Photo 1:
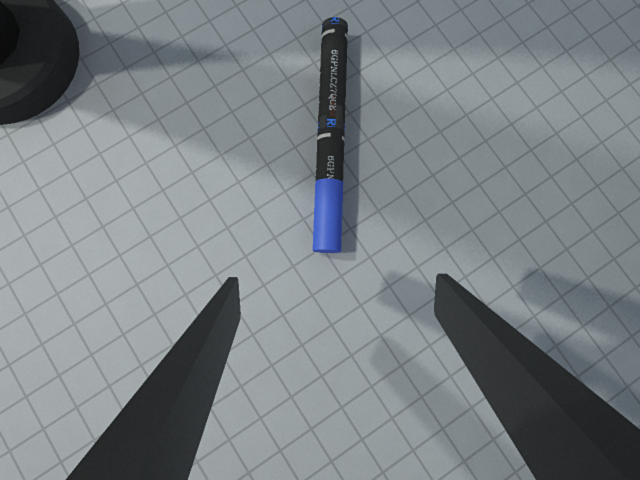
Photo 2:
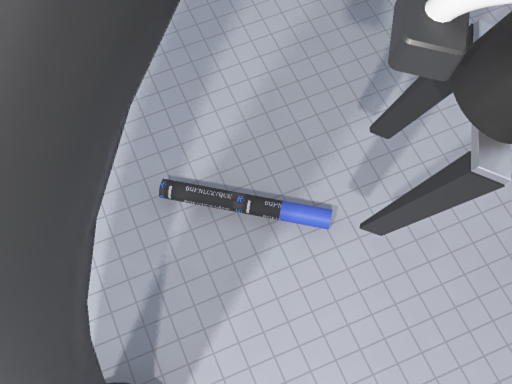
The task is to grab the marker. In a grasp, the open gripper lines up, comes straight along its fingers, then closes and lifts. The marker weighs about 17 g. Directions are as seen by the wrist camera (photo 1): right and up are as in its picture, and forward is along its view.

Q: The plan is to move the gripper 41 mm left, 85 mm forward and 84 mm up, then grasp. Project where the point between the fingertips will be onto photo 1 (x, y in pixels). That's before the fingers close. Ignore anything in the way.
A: (263, 134)

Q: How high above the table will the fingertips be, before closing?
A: 6 mm

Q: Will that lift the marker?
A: No.

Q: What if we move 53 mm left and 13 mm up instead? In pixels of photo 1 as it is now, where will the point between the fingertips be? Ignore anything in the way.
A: (200, 261)

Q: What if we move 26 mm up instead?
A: (337, 227)

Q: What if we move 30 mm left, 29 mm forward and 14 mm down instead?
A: (269, 316)

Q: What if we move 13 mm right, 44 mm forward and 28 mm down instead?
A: (361, 339)

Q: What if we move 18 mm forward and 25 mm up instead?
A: (335, 231)

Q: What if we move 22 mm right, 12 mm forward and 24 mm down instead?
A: (390, 348)

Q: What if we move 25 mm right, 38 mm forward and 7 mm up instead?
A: (387, 269)
